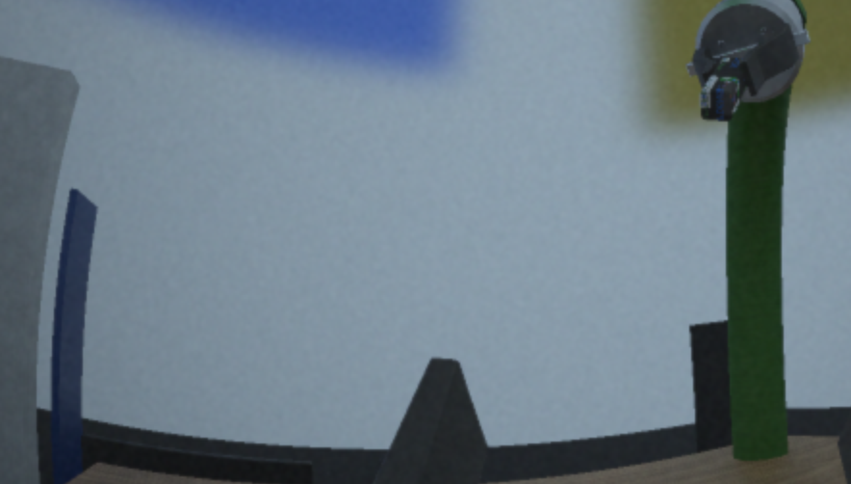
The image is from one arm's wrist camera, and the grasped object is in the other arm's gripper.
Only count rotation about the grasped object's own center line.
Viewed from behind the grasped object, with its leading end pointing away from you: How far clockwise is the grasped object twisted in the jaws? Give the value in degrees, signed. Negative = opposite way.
-18
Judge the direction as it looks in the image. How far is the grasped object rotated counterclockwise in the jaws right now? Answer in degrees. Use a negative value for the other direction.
-18
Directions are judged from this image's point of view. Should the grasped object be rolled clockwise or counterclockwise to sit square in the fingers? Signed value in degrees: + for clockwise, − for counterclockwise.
-18
